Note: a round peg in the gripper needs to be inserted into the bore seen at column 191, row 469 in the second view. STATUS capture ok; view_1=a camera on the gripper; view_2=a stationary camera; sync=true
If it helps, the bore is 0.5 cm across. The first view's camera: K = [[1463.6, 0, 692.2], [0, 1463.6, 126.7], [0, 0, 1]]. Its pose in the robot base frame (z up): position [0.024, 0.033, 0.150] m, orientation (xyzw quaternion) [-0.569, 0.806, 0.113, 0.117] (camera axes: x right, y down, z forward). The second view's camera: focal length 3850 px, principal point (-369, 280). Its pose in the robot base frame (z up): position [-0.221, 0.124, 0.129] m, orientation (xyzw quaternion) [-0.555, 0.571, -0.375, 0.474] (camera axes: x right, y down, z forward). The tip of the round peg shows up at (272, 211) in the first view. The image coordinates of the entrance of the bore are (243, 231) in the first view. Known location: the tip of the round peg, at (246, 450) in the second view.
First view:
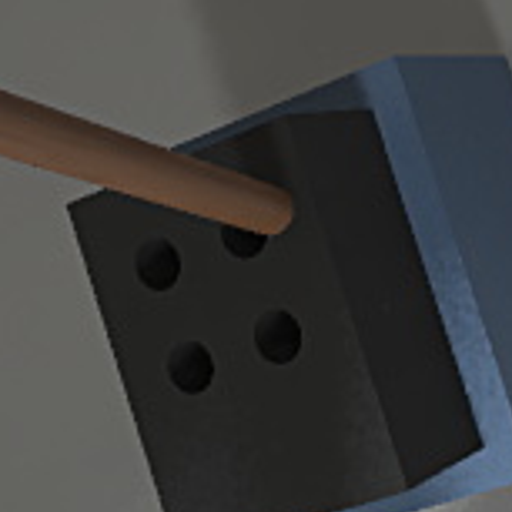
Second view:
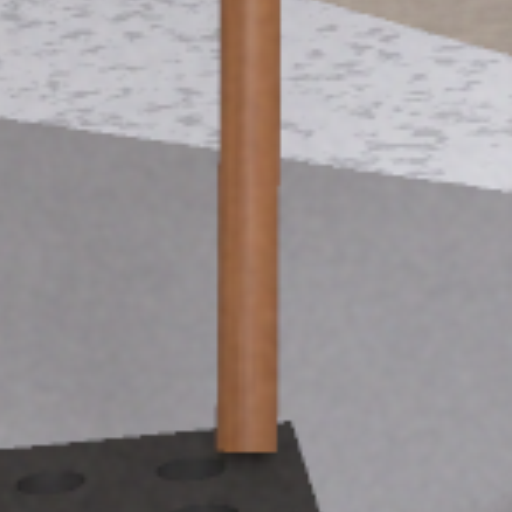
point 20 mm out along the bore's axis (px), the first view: (83, 261)
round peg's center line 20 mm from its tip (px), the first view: (123, 162)
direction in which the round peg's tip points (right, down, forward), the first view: [0.29, 0.24, 0.93]
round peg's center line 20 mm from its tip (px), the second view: (249, 164)
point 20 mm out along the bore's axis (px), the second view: (166, 194)
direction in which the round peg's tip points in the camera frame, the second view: [0.00, 1.00, 0.02]
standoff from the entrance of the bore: 0.8 mm
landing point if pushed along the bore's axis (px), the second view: (247, 460)
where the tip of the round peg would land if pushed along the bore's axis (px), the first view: (277, 210)
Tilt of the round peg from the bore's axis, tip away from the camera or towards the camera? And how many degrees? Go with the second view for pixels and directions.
16° towards
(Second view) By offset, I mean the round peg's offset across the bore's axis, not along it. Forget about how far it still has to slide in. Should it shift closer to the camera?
Yes
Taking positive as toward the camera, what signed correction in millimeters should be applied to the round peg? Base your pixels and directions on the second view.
+0.9 mm
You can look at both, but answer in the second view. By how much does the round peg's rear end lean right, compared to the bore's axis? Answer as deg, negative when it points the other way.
5
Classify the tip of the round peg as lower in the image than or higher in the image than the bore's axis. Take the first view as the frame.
higher
